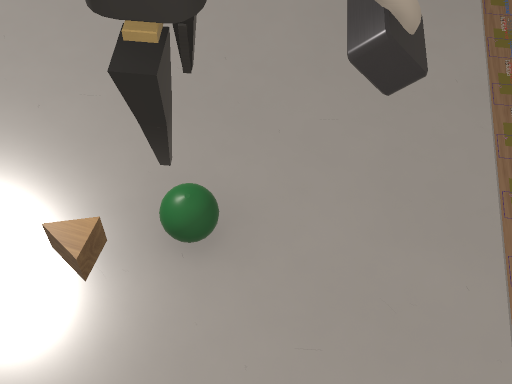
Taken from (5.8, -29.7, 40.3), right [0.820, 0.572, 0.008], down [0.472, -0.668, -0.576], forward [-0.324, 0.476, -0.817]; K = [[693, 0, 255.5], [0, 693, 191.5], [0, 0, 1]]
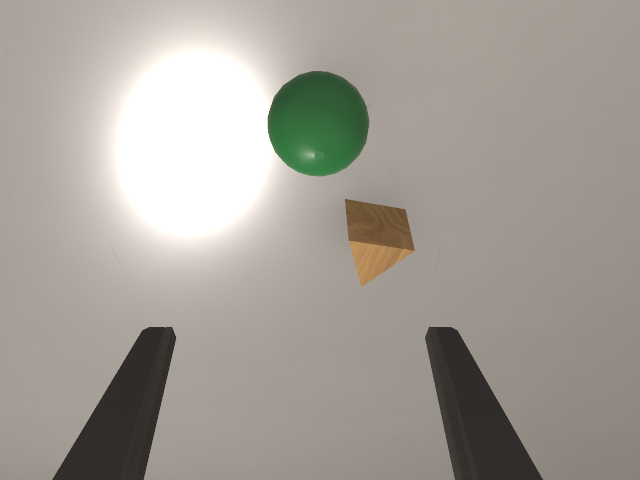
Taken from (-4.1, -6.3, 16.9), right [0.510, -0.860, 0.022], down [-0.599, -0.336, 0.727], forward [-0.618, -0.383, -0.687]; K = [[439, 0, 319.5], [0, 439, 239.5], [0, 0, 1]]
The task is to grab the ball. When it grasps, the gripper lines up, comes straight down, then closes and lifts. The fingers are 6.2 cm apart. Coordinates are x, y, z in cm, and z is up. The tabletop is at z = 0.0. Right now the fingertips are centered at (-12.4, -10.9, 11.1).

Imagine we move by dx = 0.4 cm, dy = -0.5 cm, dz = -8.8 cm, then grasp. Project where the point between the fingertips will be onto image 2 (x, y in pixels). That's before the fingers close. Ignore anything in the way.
(319, 130)

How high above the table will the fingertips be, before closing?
2.3 cm

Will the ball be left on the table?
No.

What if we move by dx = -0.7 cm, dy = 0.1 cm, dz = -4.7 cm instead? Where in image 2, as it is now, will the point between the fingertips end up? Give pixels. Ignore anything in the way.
(291, 216)

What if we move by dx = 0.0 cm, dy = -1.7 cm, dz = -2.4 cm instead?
(352, 275)

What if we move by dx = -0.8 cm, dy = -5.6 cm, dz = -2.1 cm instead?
(434, 330)
